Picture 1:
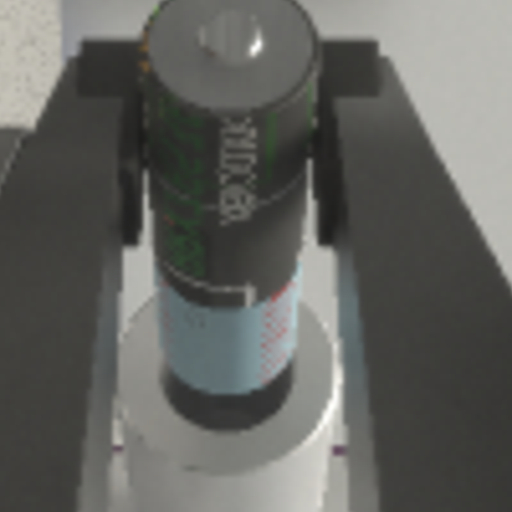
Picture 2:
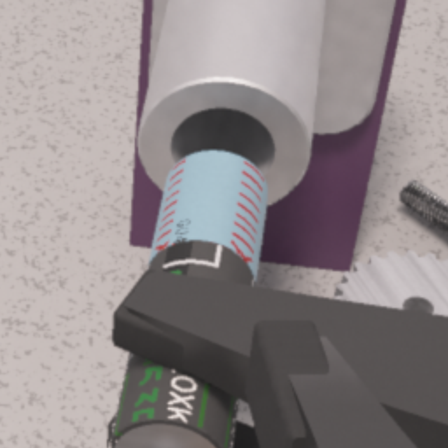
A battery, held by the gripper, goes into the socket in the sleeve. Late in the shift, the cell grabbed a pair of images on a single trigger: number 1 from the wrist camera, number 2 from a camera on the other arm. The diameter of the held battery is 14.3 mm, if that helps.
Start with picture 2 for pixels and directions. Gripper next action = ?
It's lined up and straight, so guide it straight in.
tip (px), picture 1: (226, 334)
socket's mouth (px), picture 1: (226, 369)
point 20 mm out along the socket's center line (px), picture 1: (226, 283)
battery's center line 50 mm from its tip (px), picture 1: (230, 43)
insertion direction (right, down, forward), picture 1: [0.00, 0.59, 0.80]
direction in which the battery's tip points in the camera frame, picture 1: [-0.01, 0.60, 0.80]
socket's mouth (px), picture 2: (222, 149)
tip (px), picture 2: (216, 189)
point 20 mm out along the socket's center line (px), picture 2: (207, 242)
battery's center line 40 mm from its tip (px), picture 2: (179, 398)
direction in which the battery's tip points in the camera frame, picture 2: [0.23, -0.71, 0.67]
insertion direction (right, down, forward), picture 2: [0.22, -0.71, 0.67]
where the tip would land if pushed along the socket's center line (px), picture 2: (223, 149)
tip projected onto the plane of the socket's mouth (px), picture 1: (226, 370)
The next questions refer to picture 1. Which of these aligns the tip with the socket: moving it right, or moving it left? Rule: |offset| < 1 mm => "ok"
ok
